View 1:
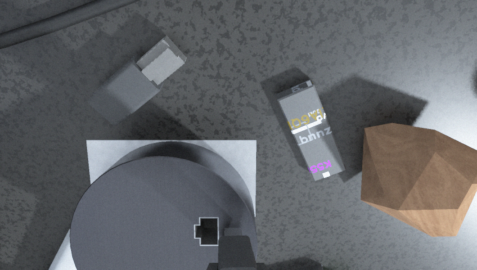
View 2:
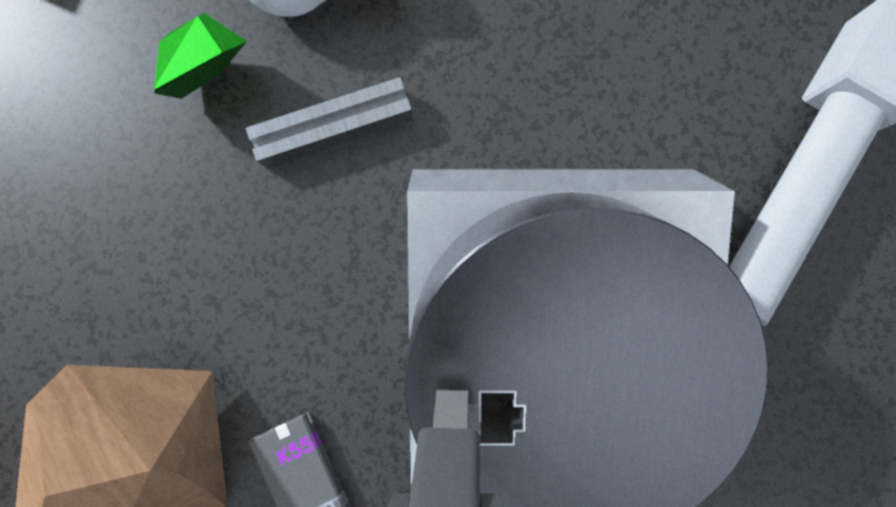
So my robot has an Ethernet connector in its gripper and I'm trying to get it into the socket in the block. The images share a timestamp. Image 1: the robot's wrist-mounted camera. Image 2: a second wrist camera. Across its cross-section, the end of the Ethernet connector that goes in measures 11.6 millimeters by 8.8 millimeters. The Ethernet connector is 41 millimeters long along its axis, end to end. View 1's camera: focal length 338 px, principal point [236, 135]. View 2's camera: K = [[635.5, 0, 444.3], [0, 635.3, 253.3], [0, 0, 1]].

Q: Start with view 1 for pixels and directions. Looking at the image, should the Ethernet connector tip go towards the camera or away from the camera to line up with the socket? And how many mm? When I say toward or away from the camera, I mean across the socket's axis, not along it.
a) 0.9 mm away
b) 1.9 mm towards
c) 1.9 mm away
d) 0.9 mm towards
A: b

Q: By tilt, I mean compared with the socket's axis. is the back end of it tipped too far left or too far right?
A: right

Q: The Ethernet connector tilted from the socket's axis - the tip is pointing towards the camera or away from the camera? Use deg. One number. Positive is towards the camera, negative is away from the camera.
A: -10

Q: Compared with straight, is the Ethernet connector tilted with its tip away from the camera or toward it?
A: It's tilted with its tip away from the camera.
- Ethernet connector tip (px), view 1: [232, 241]
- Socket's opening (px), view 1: [209, 231]
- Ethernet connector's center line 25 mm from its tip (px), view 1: [235, 268]
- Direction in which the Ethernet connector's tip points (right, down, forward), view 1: [-0.05, -0.05, 1.00]
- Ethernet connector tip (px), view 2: [452, 412]
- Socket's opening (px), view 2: [497, 418]
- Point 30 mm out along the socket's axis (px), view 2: [510, 498]
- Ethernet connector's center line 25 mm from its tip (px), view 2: [446, 497]
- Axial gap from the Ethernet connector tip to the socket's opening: 2.9 mm
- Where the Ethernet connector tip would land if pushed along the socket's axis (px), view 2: [452, 406]
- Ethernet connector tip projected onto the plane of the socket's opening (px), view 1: [232, 237]
